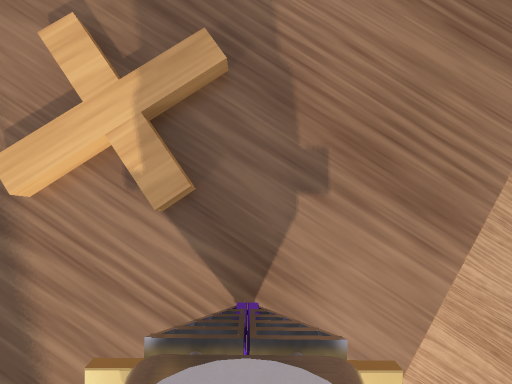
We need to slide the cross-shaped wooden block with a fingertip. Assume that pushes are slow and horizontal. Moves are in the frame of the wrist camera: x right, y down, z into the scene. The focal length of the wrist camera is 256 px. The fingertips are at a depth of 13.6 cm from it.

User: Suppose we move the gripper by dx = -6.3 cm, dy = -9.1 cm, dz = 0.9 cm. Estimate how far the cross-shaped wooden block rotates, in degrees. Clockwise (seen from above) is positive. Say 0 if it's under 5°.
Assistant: 0

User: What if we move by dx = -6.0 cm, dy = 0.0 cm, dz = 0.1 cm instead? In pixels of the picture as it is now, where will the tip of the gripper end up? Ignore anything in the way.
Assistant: (134, 314)

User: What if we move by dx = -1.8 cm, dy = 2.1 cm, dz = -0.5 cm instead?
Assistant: (212, 361)

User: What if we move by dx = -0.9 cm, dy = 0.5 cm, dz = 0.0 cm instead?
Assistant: (230, 323)
